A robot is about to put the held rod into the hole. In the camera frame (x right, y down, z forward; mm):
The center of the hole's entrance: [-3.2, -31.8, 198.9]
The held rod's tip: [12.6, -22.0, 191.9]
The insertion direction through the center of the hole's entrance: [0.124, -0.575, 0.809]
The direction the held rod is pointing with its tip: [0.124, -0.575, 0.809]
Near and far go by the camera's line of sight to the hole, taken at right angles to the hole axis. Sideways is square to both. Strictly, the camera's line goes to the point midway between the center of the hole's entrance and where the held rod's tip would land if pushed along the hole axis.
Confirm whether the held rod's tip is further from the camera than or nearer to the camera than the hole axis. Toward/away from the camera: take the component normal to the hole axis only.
further
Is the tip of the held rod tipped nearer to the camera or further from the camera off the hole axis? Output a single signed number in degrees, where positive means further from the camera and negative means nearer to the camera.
0
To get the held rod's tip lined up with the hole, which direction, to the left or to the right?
left
